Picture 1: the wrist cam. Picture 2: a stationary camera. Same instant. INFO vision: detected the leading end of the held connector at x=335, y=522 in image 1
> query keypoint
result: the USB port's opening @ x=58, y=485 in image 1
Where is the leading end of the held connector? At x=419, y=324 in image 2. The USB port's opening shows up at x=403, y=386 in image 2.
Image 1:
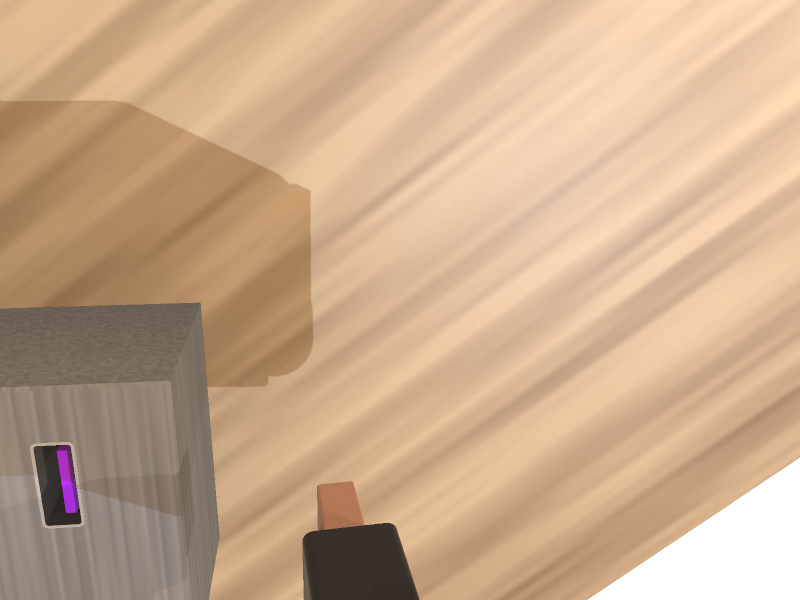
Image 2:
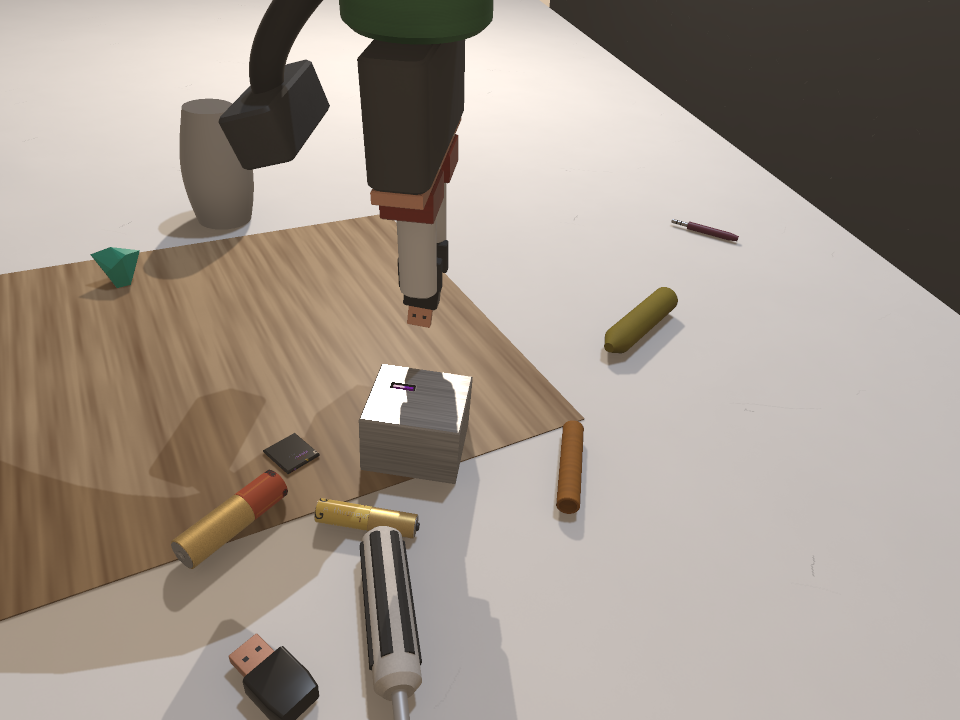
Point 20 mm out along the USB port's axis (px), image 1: x=6, y=582
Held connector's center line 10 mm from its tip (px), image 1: x=346, y=575
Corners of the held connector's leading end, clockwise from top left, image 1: x=316, y=483, x=353, y=479, x=353, y=559, x=318, y=563
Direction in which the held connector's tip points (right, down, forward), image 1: [-0.21, -0.37, 0.91]
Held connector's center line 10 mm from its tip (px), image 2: x=420, y=307
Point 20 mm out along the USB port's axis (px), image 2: x=403, y=353
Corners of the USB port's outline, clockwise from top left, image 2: x=391, y=381, x=416, y=385, x=414, y=391, x=389, y=387
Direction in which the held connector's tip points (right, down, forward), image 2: [-0.14, 0.85, 0.51]
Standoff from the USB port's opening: 12.2 mm
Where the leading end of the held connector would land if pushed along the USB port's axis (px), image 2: x=418, y=343
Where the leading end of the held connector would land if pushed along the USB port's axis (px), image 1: x=332, y=471

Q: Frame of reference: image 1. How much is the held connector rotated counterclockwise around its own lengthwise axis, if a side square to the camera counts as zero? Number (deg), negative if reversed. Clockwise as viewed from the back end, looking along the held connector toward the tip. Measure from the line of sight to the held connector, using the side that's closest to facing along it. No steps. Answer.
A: -10

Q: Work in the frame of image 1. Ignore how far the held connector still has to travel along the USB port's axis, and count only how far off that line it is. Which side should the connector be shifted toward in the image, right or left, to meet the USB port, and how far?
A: Left, 35.3 mm

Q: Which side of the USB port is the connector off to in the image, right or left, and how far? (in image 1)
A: Right, 35.3 mm

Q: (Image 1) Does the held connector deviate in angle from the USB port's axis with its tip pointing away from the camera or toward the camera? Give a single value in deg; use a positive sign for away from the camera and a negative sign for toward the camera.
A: -1

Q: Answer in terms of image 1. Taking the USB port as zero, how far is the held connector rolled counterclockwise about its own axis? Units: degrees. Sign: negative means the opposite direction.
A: -1
